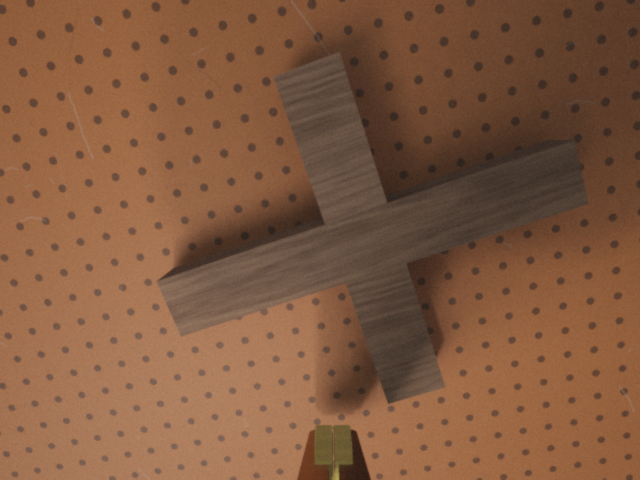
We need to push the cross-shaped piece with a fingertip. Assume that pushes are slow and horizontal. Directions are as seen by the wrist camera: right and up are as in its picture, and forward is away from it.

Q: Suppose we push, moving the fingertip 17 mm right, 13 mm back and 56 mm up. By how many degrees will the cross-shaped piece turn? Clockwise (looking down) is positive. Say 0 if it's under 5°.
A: -21
